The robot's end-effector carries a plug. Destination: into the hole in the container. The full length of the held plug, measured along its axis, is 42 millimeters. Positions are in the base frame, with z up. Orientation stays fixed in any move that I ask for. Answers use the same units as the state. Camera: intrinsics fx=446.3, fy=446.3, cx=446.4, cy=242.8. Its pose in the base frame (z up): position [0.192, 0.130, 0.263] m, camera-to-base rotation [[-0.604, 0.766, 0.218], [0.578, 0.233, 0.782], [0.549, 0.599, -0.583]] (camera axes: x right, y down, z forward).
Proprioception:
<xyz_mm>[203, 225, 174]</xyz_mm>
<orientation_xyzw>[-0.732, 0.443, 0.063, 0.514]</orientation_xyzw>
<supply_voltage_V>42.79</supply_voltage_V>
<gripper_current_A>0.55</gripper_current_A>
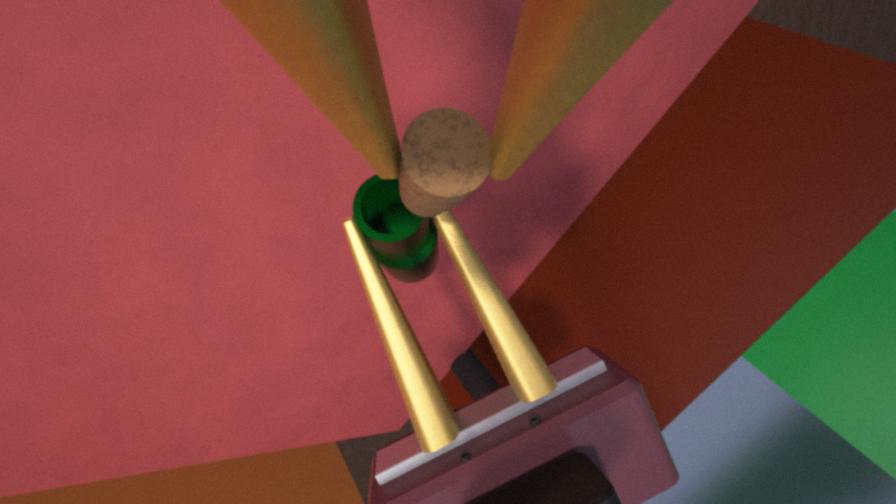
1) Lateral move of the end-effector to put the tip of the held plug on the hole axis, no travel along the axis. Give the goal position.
[212, 215, 164]

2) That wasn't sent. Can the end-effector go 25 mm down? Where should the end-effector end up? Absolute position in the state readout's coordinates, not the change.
[203, 225, 149]
